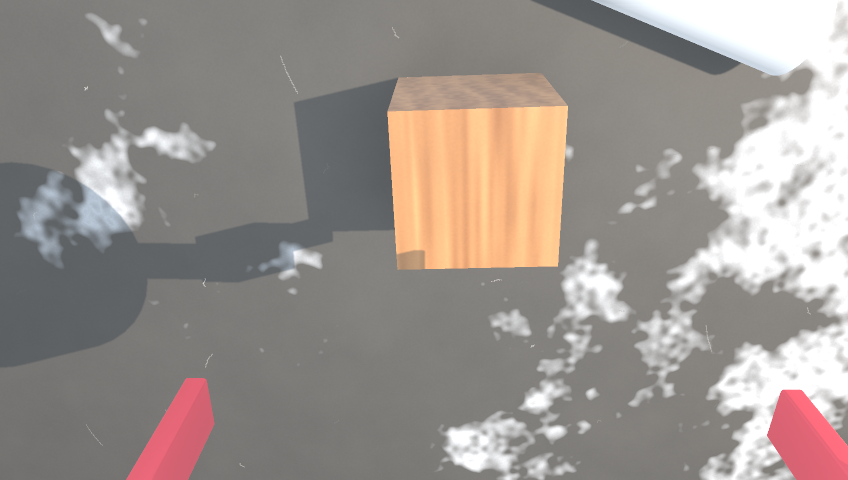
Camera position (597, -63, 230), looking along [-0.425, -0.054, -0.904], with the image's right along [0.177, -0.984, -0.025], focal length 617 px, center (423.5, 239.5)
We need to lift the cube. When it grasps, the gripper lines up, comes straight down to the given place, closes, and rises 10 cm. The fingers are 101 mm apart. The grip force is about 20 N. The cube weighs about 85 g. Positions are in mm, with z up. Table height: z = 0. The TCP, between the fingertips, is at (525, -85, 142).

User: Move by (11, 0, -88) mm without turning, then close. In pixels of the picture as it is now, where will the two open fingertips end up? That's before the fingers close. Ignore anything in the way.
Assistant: (310, 181) and (645, 186)

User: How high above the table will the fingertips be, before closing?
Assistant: 54 mm

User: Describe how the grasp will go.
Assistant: The fingers miss it, and close on air.
